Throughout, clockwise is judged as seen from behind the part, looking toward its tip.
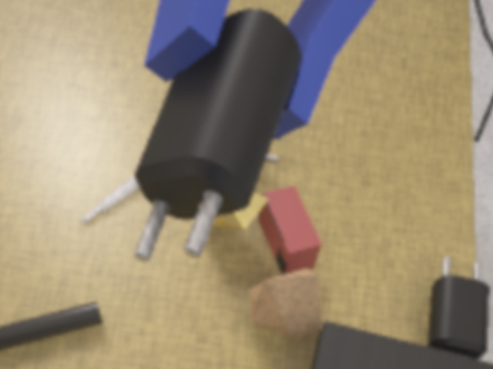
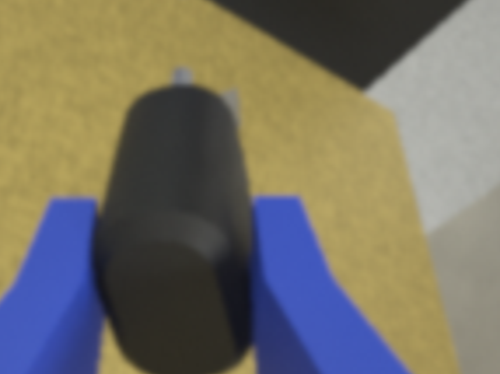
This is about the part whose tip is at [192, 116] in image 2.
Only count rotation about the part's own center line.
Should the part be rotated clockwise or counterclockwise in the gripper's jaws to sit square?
Clockwise

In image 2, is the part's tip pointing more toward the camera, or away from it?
Away

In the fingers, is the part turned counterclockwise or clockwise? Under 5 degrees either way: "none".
Counterclockwise
